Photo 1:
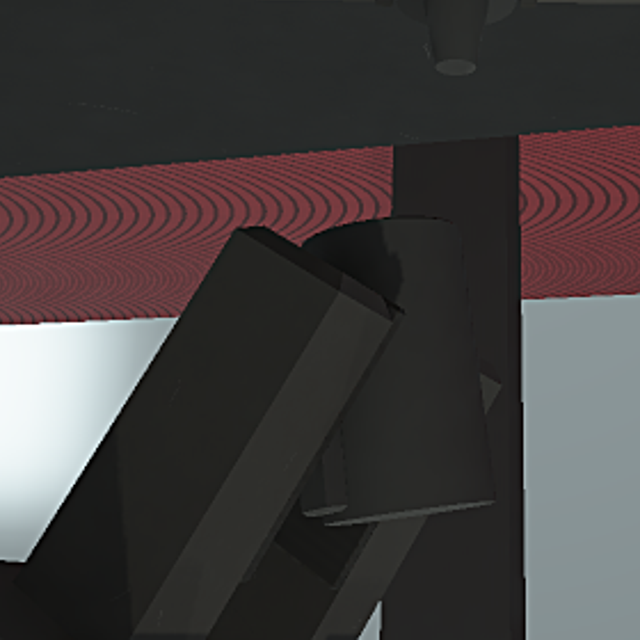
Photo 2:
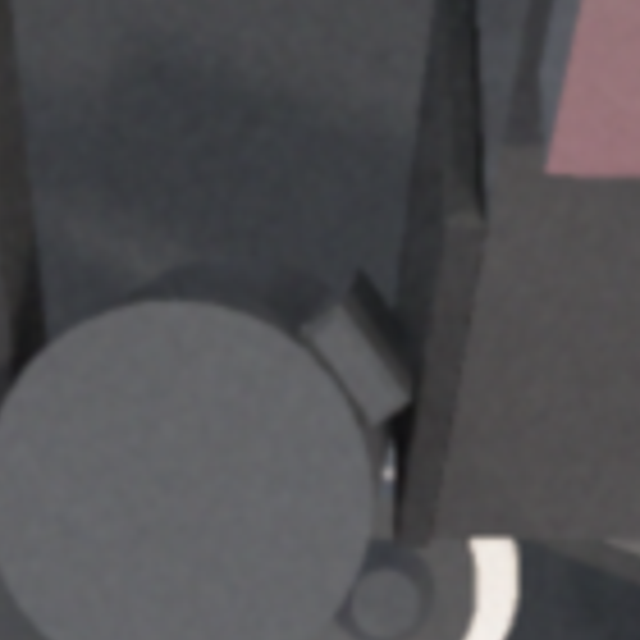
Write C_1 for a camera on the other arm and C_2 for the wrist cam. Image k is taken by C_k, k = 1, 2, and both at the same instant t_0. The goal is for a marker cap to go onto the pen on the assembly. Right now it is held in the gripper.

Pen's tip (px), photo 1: (455, 67)
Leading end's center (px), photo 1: (380, 238)
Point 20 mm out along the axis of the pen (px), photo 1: (454, 236)
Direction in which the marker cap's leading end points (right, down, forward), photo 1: [-0.13, -0.93, 0.35]
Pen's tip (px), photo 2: (385, 603)
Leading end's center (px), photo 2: (237, 413)
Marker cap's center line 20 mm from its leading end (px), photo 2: (201, 463)
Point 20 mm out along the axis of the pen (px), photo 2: (395, 632)
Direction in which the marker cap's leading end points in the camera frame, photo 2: [0.11, -0.26, 0.96]
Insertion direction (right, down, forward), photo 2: [0.04, -0.14, 0.99]
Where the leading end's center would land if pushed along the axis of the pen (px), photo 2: (244, 410)
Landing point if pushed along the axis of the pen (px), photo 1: (384, 109)
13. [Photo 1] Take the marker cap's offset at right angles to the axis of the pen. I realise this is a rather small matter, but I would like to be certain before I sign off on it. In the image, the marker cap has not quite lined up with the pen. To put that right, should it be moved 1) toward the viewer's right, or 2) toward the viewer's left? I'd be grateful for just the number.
1
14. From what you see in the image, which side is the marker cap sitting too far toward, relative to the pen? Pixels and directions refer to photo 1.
The left
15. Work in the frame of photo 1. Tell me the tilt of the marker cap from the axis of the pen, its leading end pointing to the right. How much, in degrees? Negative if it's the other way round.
-8
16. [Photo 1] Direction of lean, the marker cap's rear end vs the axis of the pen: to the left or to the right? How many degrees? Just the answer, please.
8° right
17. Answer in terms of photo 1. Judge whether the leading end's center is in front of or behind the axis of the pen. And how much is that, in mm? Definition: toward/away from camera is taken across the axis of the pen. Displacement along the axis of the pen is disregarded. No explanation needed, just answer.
14 mm behind
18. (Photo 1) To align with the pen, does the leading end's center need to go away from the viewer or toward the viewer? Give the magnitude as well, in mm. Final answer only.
14 mm toward
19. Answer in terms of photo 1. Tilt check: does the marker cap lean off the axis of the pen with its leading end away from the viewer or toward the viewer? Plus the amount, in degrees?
1° toward
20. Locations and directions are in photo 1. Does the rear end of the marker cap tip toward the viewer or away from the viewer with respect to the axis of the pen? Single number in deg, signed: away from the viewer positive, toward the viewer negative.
+1
